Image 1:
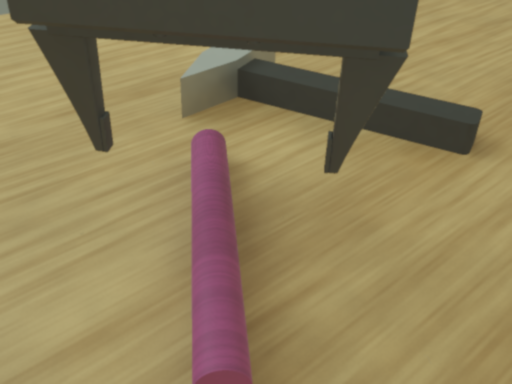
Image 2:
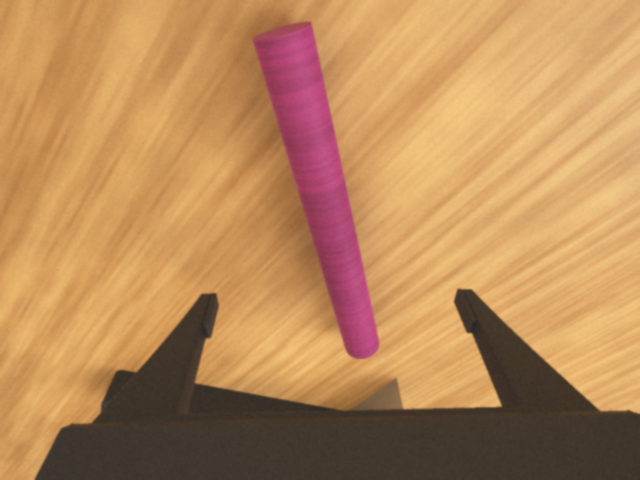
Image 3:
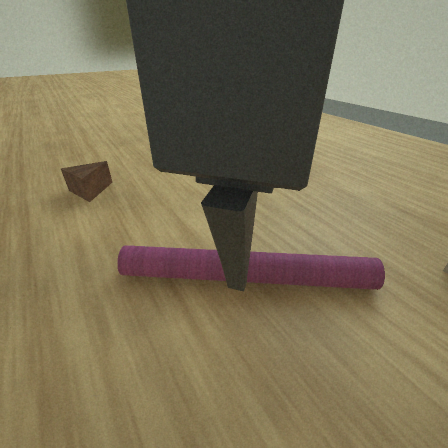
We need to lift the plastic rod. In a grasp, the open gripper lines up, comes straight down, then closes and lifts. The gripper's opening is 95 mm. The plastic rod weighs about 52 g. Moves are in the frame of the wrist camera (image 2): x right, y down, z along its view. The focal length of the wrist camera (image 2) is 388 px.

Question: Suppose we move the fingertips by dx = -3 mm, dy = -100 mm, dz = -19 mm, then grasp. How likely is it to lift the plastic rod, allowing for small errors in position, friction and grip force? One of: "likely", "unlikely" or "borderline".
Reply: borderline

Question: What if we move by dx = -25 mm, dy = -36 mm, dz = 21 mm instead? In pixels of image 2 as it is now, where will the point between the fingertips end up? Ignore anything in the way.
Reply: (279, 210)

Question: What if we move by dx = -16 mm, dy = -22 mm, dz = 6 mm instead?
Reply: (297, 241)

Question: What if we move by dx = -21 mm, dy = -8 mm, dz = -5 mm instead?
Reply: (283, 276)
